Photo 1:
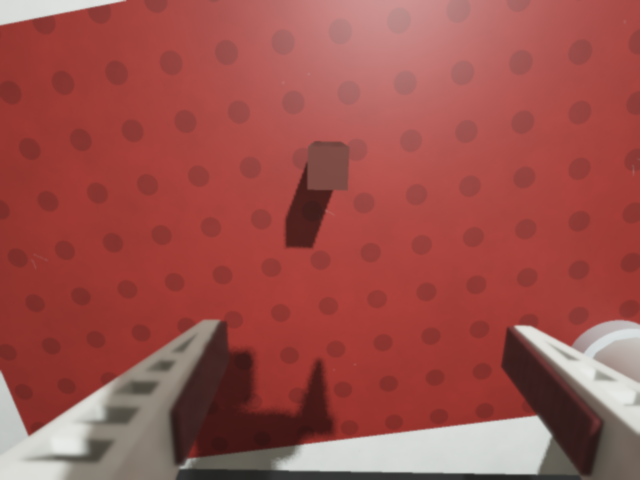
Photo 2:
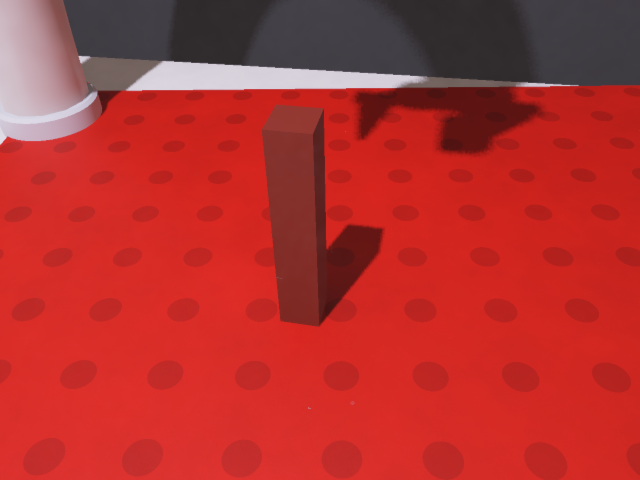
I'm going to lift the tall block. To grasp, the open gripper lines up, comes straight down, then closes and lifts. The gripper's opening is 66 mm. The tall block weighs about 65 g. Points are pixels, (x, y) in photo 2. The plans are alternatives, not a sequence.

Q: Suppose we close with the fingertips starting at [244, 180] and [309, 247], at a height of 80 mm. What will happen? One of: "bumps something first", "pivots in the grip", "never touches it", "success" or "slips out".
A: slips out

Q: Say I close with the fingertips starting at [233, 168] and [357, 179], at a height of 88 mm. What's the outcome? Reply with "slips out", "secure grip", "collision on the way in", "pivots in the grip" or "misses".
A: secure grip

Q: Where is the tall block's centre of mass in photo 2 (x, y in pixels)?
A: [299, 226]

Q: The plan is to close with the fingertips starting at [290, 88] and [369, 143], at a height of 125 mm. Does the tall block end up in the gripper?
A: No.

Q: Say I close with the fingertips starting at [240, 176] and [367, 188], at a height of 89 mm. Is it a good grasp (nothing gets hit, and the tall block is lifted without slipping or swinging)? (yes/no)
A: yes

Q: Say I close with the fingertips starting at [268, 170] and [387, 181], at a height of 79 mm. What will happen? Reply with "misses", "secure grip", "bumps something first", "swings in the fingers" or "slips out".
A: misses

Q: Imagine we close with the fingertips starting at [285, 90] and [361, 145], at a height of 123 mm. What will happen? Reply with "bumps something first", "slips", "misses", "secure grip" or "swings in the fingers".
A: slips

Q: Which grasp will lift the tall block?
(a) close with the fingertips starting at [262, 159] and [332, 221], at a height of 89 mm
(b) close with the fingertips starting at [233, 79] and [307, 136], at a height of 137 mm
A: (a)

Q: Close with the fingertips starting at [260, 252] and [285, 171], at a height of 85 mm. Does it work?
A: Yes.
